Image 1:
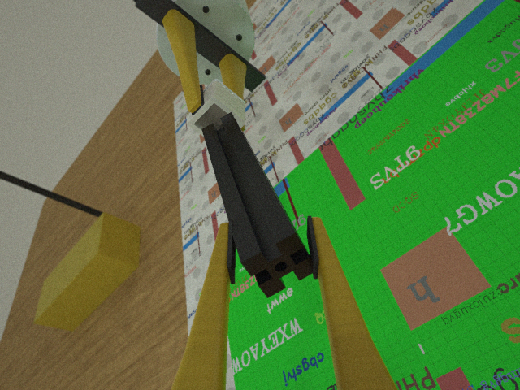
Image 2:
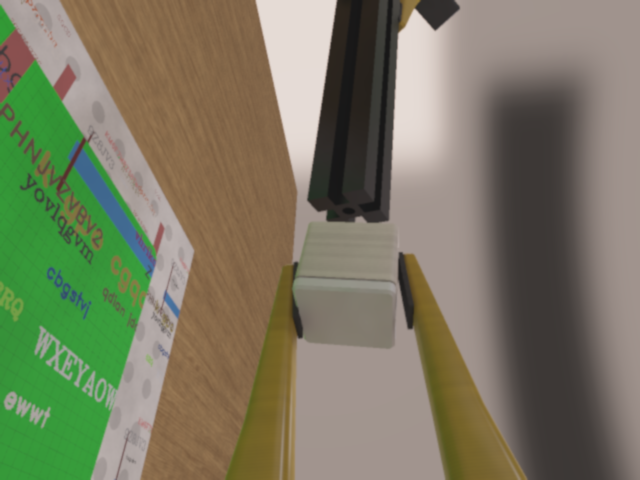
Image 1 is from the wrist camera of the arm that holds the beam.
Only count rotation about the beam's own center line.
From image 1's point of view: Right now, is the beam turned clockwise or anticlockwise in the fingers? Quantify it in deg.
Anticlockwise, 23°
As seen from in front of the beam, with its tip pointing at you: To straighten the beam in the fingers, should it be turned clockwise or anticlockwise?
Anticlockwise
